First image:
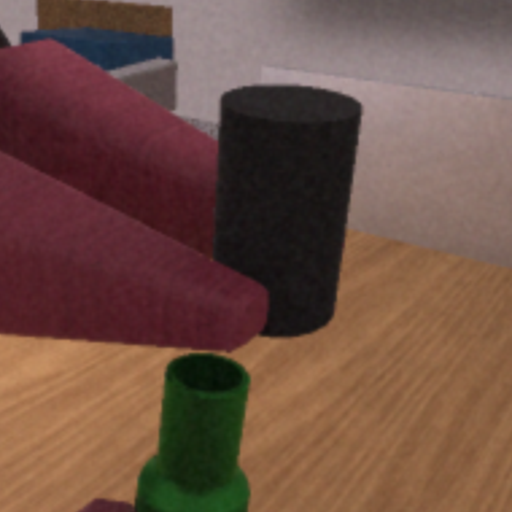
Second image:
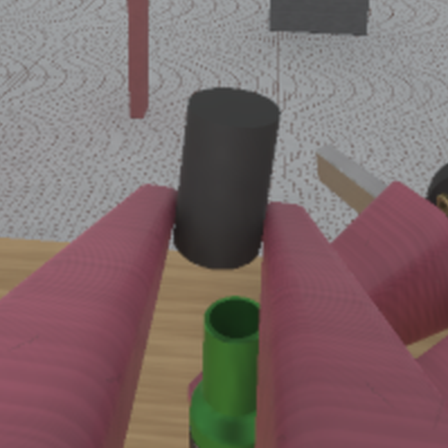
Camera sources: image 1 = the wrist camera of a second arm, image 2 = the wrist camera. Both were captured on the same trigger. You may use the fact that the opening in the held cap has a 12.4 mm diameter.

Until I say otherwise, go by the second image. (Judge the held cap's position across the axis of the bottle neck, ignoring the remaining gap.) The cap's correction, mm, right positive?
3.4 mm

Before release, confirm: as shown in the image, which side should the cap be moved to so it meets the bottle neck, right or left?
Right

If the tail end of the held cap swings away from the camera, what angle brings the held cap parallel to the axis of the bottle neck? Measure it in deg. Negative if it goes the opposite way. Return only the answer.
+1

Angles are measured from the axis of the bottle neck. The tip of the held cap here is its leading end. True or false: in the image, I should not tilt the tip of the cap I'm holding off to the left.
True

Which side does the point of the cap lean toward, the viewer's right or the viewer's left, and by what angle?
The viewer's left, 6°

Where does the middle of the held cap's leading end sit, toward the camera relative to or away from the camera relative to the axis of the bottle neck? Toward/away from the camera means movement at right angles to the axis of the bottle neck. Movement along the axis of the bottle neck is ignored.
Away
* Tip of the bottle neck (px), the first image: (207, 373)
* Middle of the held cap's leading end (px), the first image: (271, 305)
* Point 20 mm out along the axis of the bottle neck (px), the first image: (226, 223)
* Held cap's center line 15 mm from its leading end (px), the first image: (282, 189)
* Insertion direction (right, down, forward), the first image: [-0.10, 0.92, 0.38]
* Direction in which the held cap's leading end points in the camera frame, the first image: [-0.03, 0.89, 0.46]
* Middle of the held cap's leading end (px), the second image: (216, 241)
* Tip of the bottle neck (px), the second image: (236, 317)
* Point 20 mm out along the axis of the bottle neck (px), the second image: (238, 208)
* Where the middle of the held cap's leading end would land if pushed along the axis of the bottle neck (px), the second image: (216, 293)
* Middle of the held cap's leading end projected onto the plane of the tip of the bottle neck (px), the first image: (260, 377)

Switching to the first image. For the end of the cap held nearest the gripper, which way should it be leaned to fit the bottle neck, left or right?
right
